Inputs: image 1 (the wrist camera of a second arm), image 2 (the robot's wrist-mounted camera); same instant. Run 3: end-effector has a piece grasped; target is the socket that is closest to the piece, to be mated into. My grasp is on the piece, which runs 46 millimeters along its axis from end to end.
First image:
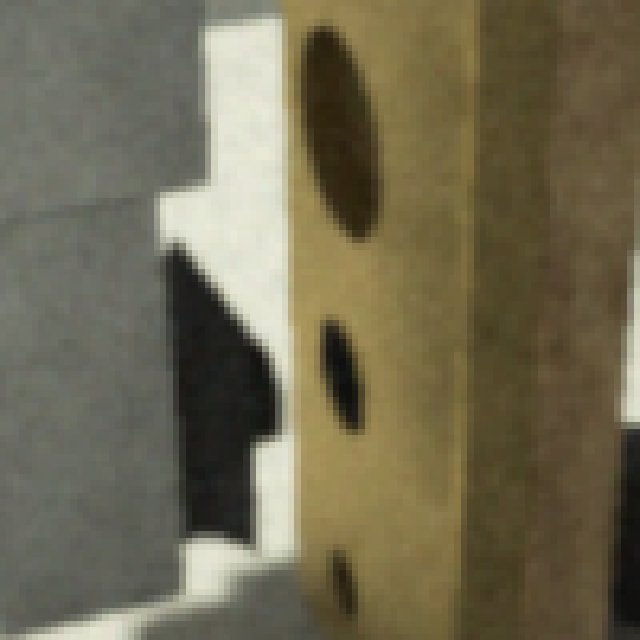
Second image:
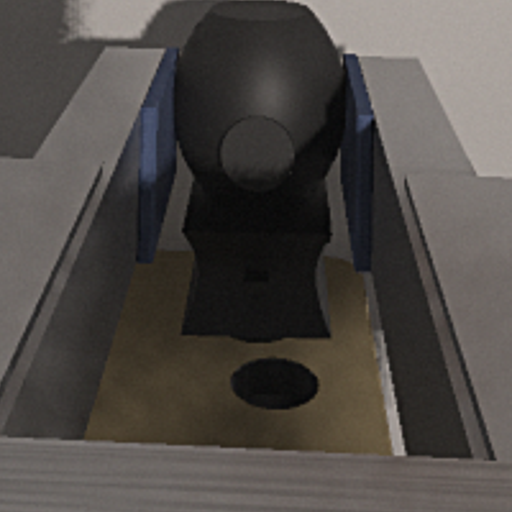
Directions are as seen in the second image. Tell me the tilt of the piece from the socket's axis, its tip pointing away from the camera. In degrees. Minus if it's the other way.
0
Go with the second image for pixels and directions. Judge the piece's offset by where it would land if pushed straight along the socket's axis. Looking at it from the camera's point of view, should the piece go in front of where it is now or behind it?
behind
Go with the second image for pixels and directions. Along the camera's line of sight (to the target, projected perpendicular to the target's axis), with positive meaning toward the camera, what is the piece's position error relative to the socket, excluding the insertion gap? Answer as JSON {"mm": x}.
{"mm": 3}
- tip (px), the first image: (265, 386)
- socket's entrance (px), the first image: (342, 377)
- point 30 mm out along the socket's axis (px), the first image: (89, 436)
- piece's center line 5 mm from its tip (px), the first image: (223, 397)
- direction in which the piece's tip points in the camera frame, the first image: [0.90, -0.29, 0.33]
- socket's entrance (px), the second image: (274, 382)
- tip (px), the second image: (257, 322)
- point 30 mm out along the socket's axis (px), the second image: (279, 181)
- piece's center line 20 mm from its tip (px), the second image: (258, 186)
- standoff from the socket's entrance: 0.010 m
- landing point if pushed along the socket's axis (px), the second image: (256, 393)
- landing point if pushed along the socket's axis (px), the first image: (351, 366)
